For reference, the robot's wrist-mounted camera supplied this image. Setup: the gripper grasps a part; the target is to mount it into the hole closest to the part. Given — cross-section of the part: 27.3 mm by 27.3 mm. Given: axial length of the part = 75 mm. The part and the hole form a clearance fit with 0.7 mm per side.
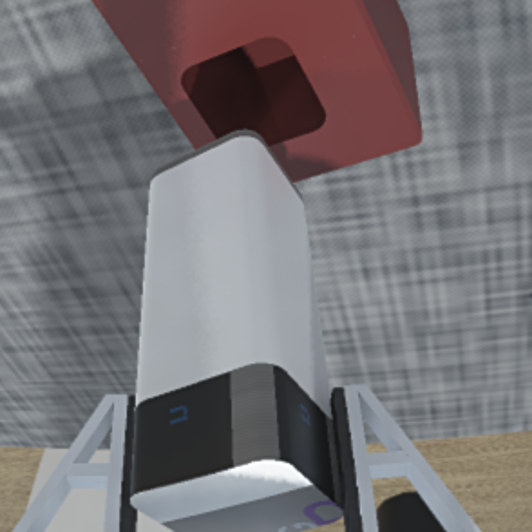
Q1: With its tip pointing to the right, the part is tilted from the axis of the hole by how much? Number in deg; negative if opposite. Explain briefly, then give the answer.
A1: Tip at (227, 190)
50 mm back along its center line: (235, 379)
If it were straight, that would be at (190, 379)
The difference has a component of 44.5 px to the right
At about 5.65 px/mm, that's 44.5 / 5.65 = 7.9 mm
Its tail end leans asin(7.9 / 50) = 9° that way, so its tip points to the left
Final answer: -9
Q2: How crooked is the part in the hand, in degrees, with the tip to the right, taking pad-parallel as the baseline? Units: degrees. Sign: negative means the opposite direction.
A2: 0
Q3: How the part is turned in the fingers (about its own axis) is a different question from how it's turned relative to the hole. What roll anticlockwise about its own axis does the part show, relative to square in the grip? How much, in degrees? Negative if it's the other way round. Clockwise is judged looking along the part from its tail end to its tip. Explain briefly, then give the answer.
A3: Across its tip, its midline runs from (176, 214) to (282, 166)
Square in the fingers, that would run from (166, 193) to (288, 188)
So it's rolled about 28° anticlockwise
Final answer: 28
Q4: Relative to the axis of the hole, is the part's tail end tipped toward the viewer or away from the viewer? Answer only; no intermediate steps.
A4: Toward
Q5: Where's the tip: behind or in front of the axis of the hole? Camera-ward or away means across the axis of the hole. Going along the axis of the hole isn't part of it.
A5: Behind
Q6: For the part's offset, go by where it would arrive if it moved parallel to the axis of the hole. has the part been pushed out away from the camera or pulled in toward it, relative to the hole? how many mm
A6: pushed out away from the camera, 8.8 mm
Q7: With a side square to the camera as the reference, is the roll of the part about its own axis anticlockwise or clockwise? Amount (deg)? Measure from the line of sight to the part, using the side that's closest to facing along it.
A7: Anticlockwise, 28 degrees
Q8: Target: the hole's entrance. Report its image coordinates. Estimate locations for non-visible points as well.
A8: (254, 99)
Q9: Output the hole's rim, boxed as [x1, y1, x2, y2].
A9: [172, 30, 333, 159]
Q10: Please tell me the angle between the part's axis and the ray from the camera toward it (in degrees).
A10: 41 degrees
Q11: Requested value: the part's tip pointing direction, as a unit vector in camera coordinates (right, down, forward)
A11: [0.01, -0.69, 0.72]
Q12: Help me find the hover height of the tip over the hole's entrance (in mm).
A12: 23.9 mm
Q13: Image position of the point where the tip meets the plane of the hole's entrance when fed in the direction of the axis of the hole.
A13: (240, 126)
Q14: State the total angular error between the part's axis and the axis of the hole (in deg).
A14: 9 degrees
